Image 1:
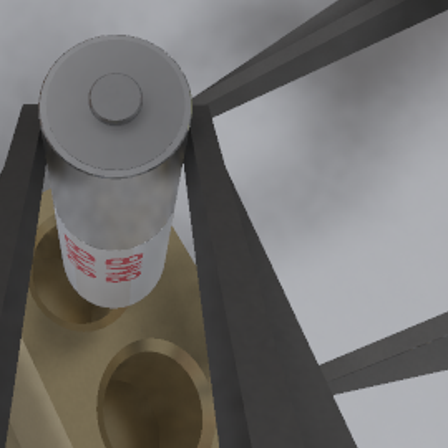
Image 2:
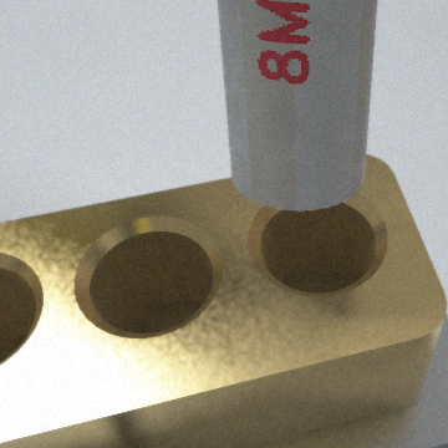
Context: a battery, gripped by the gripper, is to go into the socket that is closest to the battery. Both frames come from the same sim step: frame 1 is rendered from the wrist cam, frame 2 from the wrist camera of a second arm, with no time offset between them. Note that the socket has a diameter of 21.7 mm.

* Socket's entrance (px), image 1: x=82, y=266
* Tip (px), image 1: x=114, y=251
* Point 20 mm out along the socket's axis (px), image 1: x=110, y=233
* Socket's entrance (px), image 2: x=318, y=237
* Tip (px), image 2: x=298, y=176
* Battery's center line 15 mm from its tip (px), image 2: x=298, y=84
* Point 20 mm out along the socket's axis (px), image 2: x=315, y=161
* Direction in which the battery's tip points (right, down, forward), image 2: [-0.05, 0.76, 0.65]
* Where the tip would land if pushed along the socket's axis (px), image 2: x=302, y=241
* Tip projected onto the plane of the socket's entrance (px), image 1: x=89, y=279
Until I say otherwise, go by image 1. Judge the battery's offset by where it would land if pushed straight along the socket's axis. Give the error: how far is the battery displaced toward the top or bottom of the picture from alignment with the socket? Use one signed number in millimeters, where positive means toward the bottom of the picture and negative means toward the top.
+2 mm
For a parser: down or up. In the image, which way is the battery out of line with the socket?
down
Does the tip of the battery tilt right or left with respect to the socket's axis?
Right
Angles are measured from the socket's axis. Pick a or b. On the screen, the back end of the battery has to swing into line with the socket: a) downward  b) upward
b
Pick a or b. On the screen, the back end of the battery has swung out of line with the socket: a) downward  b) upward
a
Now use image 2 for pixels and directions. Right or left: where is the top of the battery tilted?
right
